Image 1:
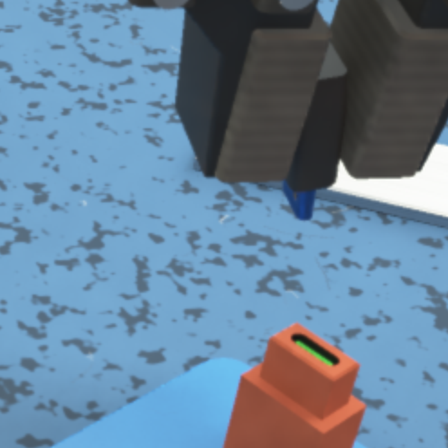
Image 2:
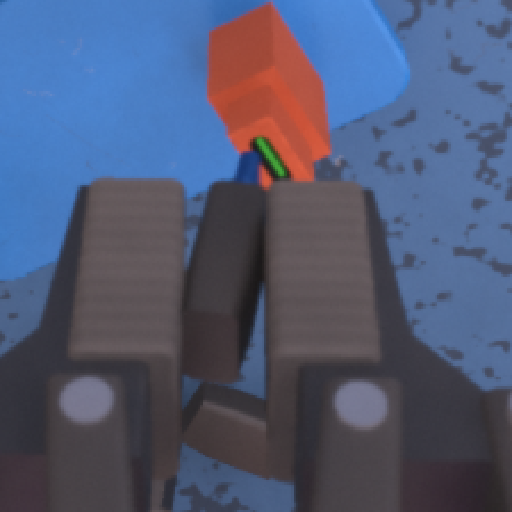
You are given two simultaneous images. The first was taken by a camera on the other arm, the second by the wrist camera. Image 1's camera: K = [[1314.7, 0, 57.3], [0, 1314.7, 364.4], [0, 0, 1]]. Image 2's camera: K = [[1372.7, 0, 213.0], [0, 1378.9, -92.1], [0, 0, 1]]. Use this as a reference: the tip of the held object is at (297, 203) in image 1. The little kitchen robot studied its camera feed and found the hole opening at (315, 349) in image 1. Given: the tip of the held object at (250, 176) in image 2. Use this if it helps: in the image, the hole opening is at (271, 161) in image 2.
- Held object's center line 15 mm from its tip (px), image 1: (306, 119)
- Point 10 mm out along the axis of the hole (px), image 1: (330, 294)
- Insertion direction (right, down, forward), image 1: [-0.10, 0.77, 0.63]
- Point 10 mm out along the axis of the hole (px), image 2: (273, 208)
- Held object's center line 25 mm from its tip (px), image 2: (209, 345)
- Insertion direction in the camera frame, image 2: [0.01, -0.43, 0.90]
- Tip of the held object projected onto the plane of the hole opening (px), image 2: (249, 89)
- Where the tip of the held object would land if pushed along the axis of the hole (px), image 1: (271, 304)
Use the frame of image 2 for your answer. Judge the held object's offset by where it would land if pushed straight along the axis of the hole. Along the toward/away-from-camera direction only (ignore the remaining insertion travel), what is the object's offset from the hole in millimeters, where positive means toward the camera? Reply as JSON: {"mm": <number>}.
{"mm": 11.1}
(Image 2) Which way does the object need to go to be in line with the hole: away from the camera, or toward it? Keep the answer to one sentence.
It needs to go away from the camera.
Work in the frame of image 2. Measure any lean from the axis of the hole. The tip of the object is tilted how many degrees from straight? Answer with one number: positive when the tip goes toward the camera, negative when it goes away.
+6°
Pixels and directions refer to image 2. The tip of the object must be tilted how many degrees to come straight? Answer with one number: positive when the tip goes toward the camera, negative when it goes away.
-6°
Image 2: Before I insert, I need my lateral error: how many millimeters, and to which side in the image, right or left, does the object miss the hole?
2.6 mm, left
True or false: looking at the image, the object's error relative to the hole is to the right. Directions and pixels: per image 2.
False
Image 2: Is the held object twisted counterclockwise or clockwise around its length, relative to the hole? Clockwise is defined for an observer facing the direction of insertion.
Clockwise
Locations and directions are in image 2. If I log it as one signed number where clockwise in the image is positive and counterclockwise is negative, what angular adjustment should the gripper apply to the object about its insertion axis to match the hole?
-31°
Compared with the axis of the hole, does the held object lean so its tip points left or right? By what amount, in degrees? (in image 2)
Right, 10°
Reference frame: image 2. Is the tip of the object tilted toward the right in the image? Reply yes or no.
yes
